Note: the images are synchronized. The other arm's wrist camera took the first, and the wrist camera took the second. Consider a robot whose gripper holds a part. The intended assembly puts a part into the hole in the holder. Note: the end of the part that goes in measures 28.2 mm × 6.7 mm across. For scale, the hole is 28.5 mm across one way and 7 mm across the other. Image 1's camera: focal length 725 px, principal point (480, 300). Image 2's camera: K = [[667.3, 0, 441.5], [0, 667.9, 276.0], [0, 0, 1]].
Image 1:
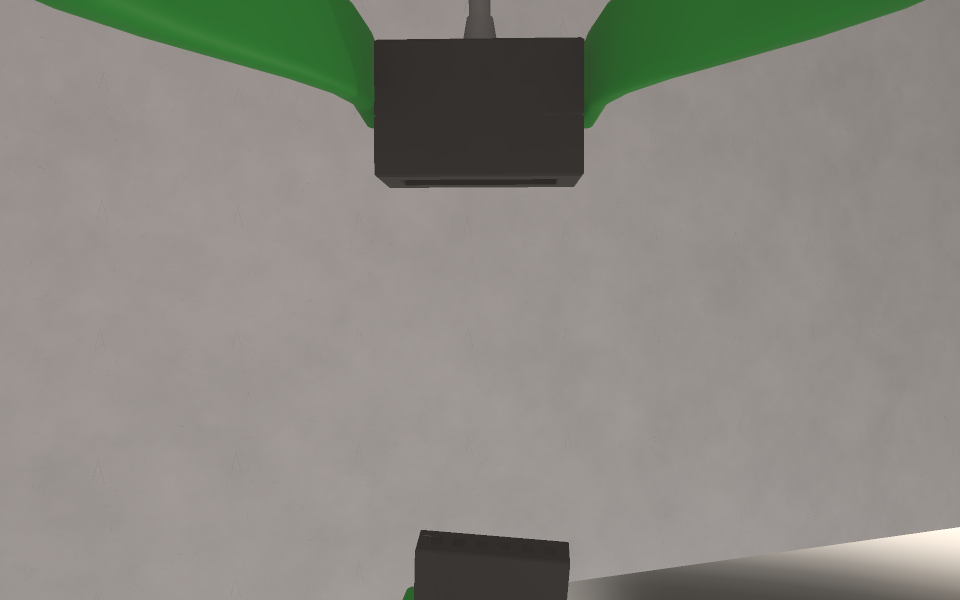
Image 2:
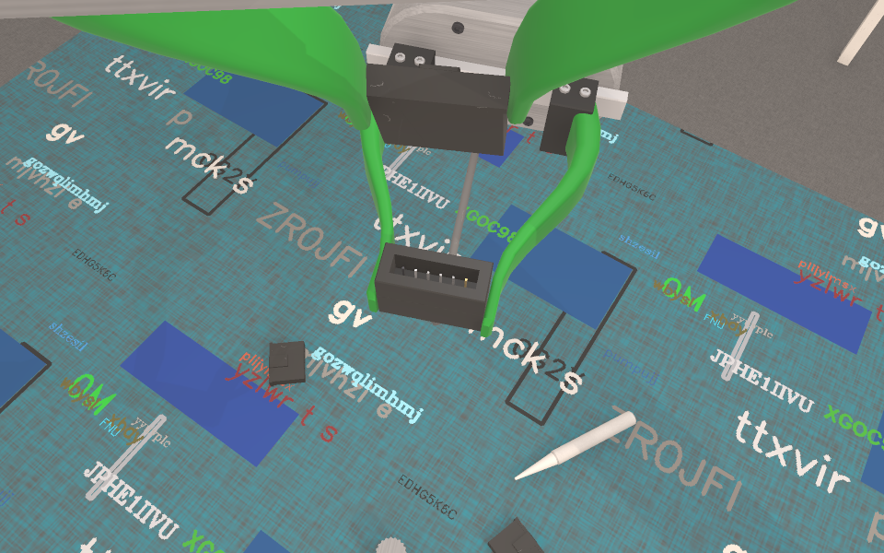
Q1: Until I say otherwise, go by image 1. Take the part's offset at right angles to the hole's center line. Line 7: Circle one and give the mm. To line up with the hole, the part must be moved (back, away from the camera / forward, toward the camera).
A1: Back, away from the camera, 0.9 mm
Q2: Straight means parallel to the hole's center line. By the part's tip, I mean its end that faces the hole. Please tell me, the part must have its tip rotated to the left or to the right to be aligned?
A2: To the left.
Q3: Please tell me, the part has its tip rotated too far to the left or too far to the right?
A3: Too far to the right.
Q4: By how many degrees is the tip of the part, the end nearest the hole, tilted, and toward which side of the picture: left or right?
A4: 3° to the right
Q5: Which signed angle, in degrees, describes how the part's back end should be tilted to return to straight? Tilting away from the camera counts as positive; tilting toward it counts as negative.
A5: -15°
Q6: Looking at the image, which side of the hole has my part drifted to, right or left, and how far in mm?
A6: Right, 2.4 mm
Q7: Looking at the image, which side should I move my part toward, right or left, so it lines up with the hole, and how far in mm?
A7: Left, 2.4 mm
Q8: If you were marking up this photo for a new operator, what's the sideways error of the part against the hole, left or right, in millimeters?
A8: Right, 2.4 mm
